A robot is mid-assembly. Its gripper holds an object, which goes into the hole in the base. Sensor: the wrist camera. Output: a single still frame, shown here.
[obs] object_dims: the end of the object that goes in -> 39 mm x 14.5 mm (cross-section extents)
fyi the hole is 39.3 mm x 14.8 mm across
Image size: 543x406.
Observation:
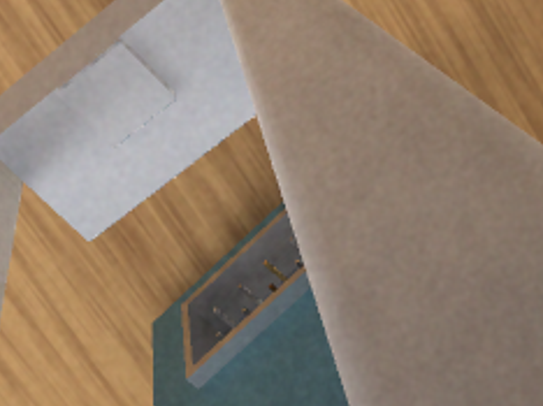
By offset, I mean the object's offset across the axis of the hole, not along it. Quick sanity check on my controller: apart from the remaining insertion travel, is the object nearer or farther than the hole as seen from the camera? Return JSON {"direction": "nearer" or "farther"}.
{"direction": "nearer"}
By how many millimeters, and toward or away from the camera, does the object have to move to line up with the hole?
9.5 mm away from the camera.
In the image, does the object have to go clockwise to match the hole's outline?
No.
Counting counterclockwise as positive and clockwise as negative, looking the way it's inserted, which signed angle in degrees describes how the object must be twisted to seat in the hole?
4.2°
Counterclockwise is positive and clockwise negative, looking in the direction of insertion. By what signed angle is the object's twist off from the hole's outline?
-4.2°
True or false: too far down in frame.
False
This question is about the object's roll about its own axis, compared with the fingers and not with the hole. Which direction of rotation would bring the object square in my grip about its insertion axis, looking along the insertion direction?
Counterclockwise
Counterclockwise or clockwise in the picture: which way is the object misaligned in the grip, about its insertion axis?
clockwise
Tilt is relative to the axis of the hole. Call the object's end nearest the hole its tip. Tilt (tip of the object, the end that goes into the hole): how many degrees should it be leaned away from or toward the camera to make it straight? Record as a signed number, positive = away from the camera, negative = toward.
-3.6°
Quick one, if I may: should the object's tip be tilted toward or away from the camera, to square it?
Toward
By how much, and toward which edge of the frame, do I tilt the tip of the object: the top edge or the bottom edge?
3.5° toward the top edge
